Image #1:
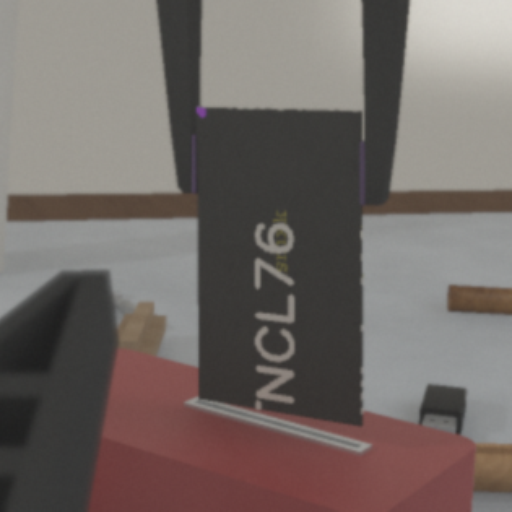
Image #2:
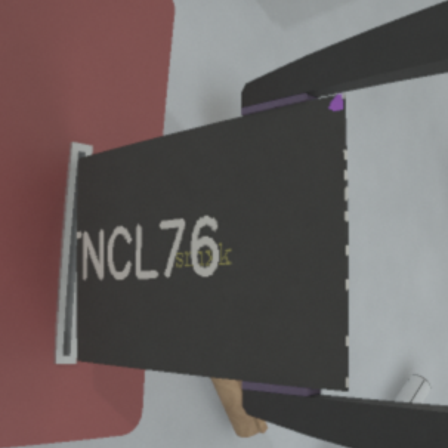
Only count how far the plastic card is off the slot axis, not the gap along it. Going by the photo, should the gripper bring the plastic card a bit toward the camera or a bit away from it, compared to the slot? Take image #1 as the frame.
A bit away from the camera, 1.4 mm.

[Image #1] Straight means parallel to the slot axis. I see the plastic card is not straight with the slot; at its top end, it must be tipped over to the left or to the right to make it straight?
It must be tipped to the right.

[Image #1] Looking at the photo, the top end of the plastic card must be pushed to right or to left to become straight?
right

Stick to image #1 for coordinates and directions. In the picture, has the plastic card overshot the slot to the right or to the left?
It has overshot to the right.

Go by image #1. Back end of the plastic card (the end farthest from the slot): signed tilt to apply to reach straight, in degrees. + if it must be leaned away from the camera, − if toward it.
-2°
